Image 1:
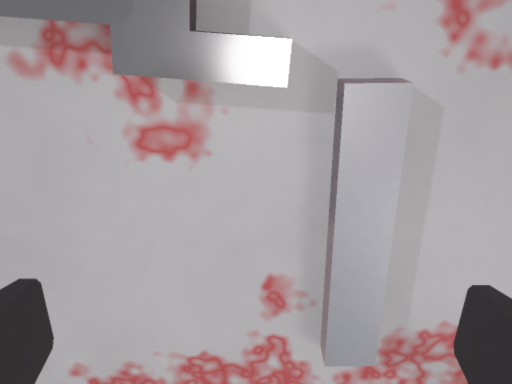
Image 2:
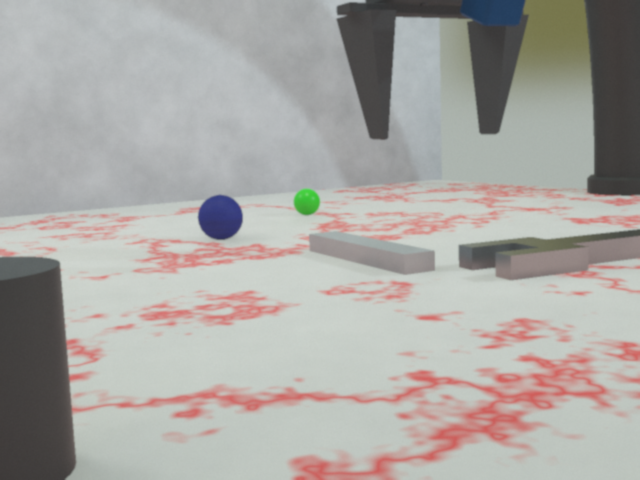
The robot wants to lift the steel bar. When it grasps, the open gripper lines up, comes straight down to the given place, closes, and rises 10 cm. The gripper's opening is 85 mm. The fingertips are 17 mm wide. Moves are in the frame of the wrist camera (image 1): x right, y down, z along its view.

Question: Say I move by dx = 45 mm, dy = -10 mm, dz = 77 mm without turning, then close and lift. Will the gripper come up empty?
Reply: No.

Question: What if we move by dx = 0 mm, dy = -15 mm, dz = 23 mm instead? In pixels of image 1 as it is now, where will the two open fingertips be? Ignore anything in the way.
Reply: (93, 229) and (415, 234)

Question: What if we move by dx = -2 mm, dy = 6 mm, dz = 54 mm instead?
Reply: (126, 281) and (374, 284)

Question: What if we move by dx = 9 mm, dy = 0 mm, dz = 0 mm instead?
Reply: (90, 311) and (502, 316)
